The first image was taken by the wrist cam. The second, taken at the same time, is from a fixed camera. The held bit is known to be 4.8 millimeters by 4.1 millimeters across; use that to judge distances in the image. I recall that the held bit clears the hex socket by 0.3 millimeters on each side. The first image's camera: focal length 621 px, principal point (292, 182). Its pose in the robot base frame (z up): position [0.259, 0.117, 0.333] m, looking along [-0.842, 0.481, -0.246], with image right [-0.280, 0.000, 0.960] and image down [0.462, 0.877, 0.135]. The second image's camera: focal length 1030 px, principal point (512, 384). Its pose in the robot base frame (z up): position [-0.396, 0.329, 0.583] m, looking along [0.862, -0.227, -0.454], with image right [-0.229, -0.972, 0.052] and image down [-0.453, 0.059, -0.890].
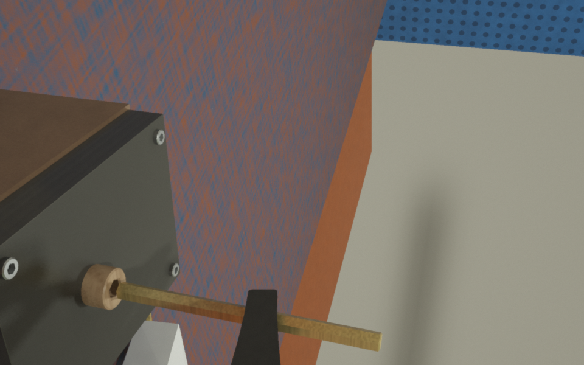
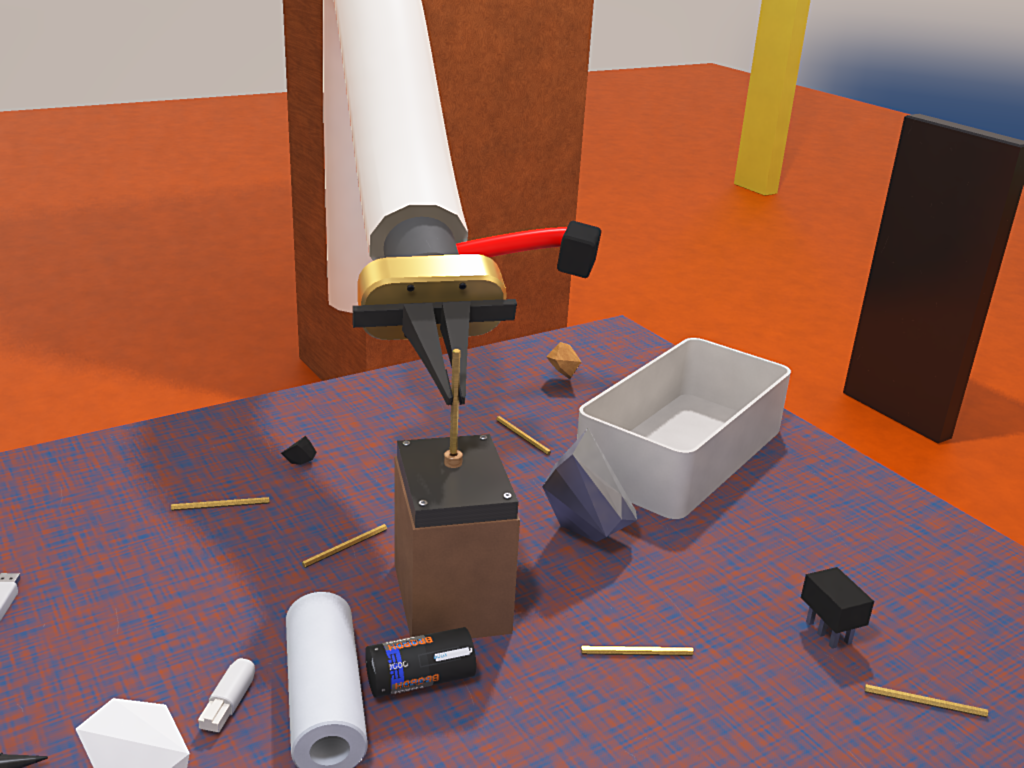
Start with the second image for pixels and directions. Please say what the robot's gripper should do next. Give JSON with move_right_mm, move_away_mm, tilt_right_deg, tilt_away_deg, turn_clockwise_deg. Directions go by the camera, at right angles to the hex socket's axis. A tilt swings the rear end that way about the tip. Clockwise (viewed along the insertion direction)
{"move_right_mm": 0.1, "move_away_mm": 0.1, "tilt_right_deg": 0, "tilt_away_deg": 0, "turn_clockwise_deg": 0}

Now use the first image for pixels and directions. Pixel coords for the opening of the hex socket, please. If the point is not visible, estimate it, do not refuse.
(115, 289)

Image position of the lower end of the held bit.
(120, 290)

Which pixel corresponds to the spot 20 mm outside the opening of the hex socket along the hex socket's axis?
(184, 302)

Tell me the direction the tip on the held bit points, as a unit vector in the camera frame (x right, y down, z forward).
[-0.96, -0.14, 0.25]

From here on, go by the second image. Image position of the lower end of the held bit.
(453, 452)

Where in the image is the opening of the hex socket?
(453, 453)

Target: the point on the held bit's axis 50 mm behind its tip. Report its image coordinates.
(455, 380)

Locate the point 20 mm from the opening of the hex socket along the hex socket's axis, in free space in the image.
(454, 425)

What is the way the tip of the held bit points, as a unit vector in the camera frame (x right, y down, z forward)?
[-0.05, 0.89, 0.45]

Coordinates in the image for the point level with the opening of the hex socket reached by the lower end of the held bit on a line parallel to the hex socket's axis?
(453, 454)

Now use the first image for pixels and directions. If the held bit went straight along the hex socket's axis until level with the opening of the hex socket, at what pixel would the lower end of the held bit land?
(115, 289)
